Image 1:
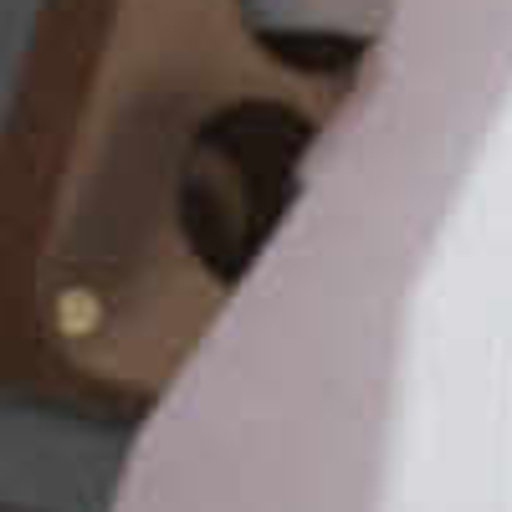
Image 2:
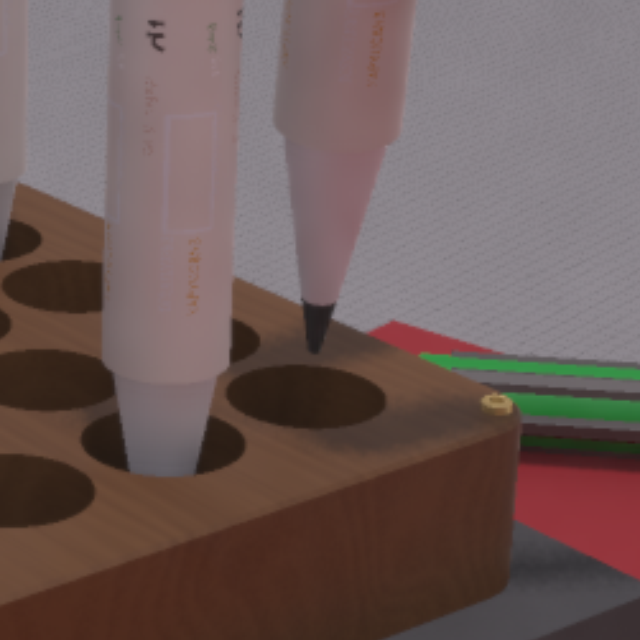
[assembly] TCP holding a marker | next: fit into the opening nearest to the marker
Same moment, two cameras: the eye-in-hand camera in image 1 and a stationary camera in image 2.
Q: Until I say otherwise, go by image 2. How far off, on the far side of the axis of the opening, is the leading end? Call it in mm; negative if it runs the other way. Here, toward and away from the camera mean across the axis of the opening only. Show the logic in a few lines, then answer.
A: Image 2: leading end at (313, 350), opening at (305, 396)
Image 1: leading end at (288, 195), opening at (262, 194)
Let g be the gap along the axis, d the offset away from image 2's camera, and s the offset to the right in image 2
s ≈ 0.8 mm
In image 2 it looks 6.7 mm out along the axis: 0.92 g + 0.4 d = 6.7
In image 1 it looks 0.8 mm across the axis (down is positive): 0.95 d + 0.31 s = 0.8
Solving: g = 7.0 mm, d = 0.6 mm
So: 0.6
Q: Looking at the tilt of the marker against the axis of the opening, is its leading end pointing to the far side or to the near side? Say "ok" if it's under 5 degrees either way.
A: far side
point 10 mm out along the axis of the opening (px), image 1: (304, 184)
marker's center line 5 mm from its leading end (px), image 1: (305, 184)
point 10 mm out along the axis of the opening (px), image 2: (308, 332)
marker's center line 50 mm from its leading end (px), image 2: (345, 41)
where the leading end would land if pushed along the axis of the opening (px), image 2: (311, 394)
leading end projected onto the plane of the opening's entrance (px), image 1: (259, 201)
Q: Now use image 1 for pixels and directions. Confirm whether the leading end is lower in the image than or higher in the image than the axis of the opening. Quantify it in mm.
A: lower, 0.8 mm
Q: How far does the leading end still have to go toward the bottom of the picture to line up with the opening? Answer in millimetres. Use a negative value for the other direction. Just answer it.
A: -0.8
